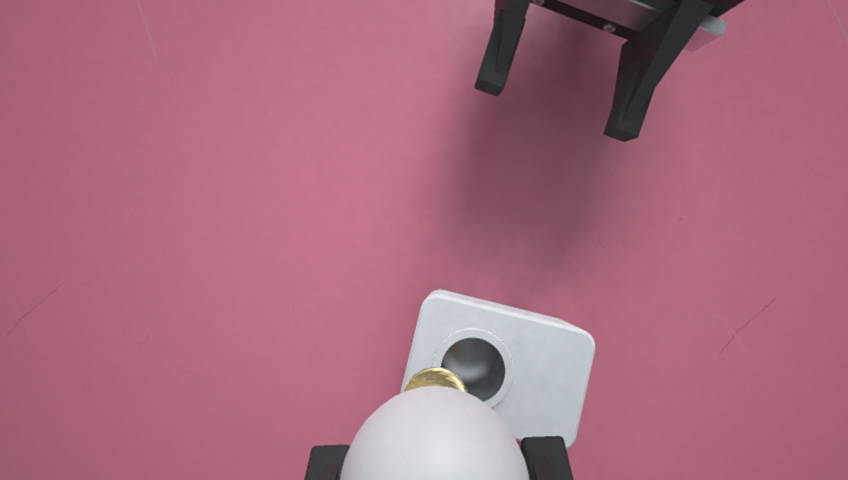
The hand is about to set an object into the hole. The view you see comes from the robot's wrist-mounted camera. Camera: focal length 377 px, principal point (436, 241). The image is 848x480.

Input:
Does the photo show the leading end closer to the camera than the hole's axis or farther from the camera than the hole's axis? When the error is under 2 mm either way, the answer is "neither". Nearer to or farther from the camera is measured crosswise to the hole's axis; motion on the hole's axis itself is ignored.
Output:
Farther
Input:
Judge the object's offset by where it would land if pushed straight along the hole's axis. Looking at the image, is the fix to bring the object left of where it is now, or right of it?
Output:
The fix is to bring it right.
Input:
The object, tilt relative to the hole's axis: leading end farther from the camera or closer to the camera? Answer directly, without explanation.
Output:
Closer
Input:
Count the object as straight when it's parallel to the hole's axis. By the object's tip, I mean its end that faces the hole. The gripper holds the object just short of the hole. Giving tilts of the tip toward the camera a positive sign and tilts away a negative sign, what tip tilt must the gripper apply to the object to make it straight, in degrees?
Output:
-1.6°
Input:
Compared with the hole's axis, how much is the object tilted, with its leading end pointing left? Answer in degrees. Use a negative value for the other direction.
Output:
2.2
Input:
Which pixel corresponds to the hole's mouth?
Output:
(472, 370)
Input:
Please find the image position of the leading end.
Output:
(435, 400)
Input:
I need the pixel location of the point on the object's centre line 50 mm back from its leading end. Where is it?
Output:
(434, 476)
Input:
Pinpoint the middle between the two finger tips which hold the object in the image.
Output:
(436, 447)
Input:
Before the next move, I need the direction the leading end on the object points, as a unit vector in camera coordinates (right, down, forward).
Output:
[0.00, 0.04, 1.00]
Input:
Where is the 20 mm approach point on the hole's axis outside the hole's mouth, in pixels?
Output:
(475, 384)
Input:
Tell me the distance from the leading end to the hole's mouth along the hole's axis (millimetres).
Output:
15.6 mm
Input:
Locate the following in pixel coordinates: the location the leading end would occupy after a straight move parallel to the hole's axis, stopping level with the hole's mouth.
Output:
(437, 387)
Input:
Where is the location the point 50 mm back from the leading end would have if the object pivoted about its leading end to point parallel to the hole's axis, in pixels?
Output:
(426, 470)
